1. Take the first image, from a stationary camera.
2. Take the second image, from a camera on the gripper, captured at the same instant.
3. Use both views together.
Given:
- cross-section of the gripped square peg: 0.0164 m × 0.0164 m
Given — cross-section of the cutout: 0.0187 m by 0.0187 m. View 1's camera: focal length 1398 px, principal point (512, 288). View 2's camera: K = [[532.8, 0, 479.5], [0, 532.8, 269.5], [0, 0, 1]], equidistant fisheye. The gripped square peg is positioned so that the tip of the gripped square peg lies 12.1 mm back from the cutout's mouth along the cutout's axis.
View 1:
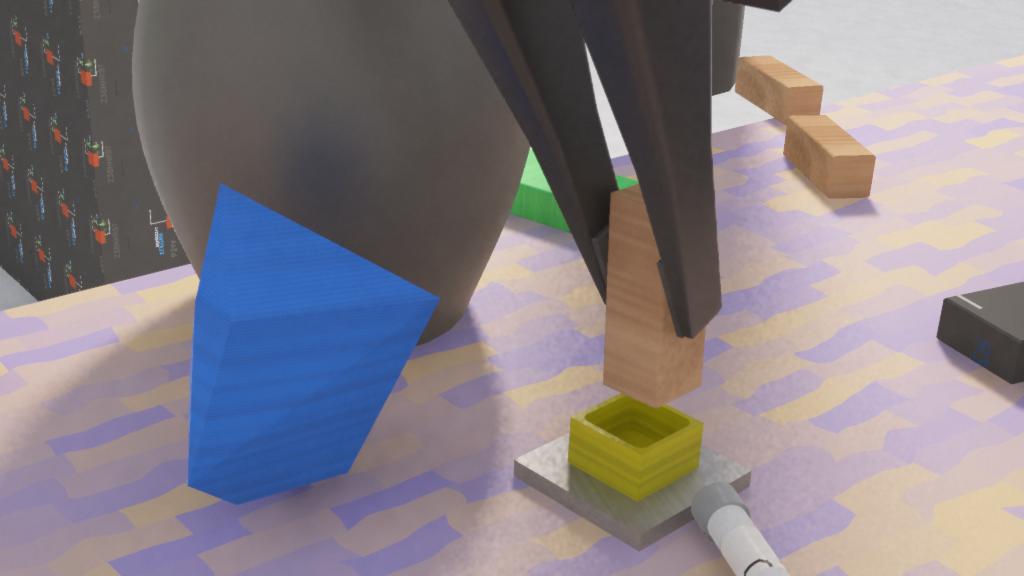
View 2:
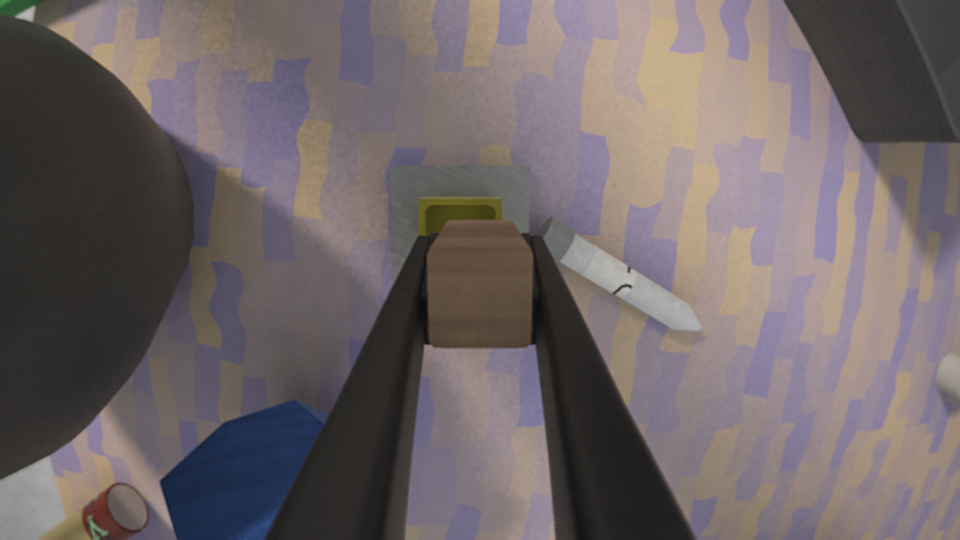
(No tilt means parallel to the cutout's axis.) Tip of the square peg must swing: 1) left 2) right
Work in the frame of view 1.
1
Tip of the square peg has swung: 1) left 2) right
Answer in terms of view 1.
2
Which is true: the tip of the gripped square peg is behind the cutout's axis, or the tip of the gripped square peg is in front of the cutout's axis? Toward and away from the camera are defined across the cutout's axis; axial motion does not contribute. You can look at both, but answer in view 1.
in front
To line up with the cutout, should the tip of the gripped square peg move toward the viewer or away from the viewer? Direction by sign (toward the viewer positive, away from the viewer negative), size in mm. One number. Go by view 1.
-4.3
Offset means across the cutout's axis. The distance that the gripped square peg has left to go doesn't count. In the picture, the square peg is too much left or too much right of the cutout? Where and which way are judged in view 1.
Too much right
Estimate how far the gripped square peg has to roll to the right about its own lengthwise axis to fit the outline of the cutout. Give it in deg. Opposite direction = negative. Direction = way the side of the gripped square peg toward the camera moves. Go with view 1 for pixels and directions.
0
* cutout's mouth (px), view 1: (637, 419)
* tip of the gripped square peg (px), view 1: (652, 384)
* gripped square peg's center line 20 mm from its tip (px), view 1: (656, 302)
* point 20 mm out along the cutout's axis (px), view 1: (644, 343)
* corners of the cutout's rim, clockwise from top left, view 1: (580, 417), (633, 391), (694, 422), (641, 450)
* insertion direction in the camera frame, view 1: [-0.04, 0.90, 0.42]
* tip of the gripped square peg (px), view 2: (480, 254)
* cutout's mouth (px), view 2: (460, 240)
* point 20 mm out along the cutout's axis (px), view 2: (460, 252)
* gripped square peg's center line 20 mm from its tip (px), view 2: (480, 269)
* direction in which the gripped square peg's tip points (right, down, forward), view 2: [0.00, -0.19, 0.98]
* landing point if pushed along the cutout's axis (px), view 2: (477, 247)
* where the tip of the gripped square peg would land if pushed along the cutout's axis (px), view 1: (647, 430)
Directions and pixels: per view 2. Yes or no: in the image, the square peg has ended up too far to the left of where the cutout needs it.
No
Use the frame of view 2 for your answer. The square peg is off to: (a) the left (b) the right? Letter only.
b
